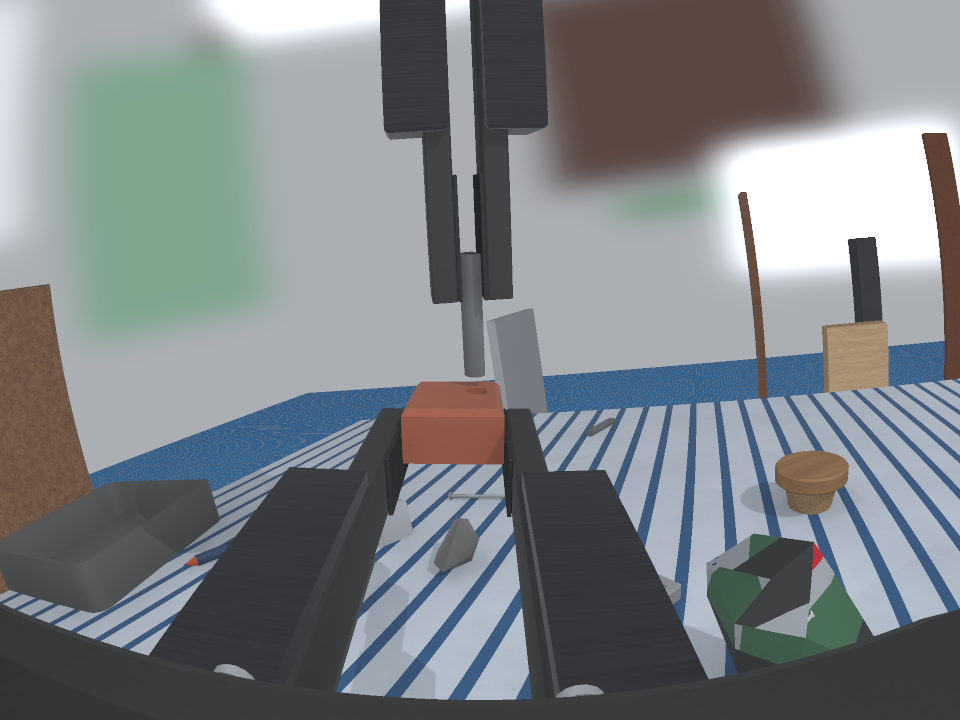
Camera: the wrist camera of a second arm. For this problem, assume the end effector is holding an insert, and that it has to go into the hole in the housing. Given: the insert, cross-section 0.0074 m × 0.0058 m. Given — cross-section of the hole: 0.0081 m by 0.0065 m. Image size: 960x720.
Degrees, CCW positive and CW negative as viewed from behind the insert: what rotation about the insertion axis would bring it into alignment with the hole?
-23°
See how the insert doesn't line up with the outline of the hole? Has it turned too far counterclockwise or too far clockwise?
counterclockwise
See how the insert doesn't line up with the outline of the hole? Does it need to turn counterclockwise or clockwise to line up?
clockwise
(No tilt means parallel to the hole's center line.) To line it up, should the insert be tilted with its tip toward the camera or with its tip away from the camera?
Tilt it 9° with its tip toward the camera.
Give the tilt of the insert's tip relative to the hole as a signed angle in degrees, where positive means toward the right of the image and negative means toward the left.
+2°
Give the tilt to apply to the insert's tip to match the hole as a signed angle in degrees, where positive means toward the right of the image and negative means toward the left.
-2°
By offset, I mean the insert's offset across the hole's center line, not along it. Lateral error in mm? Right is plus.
-1 mm
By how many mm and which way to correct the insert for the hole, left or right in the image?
1 mm right
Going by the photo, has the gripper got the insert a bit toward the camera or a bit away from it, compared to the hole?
A bit away from the camera, 9 mm.
